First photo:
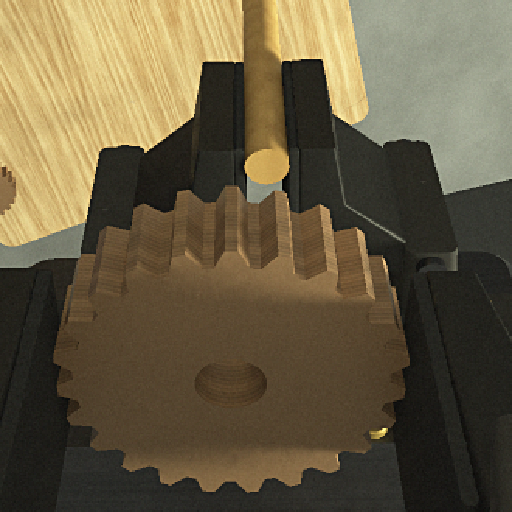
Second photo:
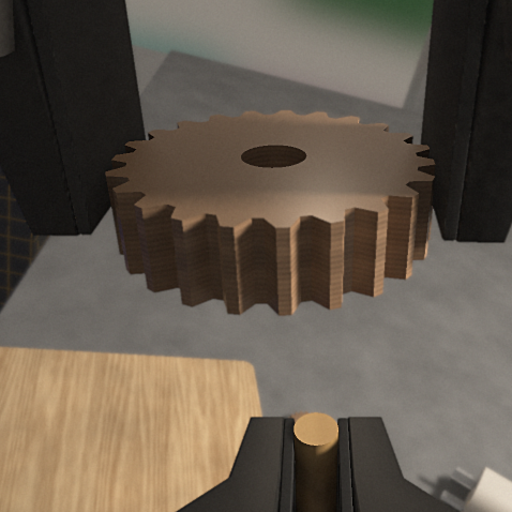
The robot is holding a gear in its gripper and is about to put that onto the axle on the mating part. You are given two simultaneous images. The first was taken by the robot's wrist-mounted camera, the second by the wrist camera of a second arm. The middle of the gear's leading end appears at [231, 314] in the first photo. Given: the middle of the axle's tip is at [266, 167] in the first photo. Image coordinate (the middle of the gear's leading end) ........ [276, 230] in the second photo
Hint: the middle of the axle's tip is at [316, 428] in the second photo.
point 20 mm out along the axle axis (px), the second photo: [316, 313]
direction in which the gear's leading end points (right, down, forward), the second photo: [0.00, 0.87, 0.50]
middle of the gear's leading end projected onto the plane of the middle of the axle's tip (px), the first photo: [231, 148]
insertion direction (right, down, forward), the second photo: [0.00, 0.85, 0.52]
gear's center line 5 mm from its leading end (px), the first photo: [231, 349]
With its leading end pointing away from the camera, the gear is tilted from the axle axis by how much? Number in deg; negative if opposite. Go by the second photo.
-2
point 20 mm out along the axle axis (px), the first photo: [271, 270]
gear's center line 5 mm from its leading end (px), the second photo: [275, 192]
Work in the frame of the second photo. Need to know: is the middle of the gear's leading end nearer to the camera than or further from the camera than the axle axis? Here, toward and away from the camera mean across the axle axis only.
further
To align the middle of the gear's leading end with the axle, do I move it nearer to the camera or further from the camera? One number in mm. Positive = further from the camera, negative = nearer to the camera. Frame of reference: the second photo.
-3.7
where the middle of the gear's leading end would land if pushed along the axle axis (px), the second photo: [283, 410]
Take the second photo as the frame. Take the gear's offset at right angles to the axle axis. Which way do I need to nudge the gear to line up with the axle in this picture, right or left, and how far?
Right, 4.7 mm
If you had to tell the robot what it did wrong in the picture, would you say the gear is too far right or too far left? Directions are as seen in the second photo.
I'd say it's too far left.
